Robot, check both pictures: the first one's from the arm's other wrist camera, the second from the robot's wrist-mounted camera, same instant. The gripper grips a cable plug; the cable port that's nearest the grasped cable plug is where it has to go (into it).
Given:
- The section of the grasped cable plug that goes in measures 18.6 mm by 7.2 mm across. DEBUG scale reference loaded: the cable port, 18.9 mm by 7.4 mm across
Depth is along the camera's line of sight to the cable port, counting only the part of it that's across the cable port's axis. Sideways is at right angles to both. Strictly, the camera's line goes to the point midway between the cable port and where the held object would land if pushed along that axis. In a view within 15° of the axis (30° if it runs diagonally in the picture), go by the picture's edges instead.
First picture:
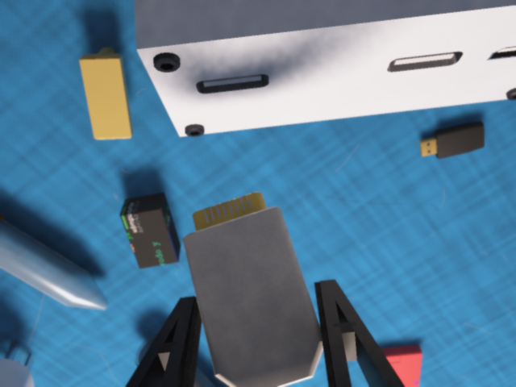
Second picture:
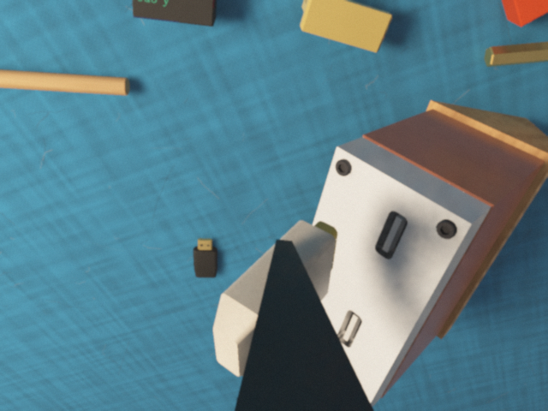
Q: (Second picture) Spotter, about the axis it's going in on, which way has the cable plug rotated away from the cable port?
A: Counterclockwise
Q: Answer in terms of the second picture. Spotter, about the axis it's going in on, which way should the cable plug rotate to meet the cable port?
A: Clockwise
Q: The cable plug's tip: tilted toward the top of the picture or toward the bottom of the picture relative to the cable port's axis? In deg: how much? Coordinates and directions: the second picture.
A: Up, 11.7 deg
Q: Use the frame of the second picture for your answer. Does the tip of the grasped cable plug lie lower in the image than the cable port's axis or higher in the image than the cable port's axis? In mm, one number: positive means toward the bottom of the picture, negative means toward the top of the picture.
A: -9
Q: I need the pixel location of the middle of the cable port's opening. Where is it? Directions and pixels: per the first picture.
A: (232, 84)
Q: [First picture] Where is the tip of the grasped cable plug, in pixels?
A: (227, 206)
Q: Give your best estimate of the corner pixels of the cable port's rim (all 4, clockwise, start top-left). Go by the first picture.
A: (194, 81), (268, 73), (269, 86), (198, 94)
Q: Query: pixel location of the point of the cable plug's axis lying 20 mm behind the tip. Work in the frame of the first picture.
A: (249, 279)
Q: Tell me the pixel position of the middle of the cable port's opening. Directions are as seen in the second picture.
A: (390, 235)
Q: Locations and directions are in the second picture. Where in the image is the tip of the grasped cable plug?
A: (325, 246)
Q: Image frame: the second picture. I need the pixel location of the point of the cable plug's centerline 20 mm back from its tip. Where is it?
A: (287, 287)
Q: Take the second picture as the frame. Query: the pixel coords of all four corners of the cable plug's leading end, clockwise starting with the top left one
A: (317, 218), (339, 228), (332, 272), (313, 261)
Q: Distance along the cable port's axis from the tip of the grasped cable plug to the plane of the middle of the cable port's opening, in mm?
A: 30 mm
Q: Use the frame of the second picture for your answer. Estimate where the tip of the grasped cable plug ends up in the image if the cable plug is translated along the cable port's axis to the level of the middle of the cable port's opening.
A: (377, 213)
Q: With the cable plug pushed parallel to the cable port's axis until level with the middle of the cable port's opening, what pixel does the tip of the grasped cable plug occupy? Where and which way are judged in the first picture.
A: (217, 98)
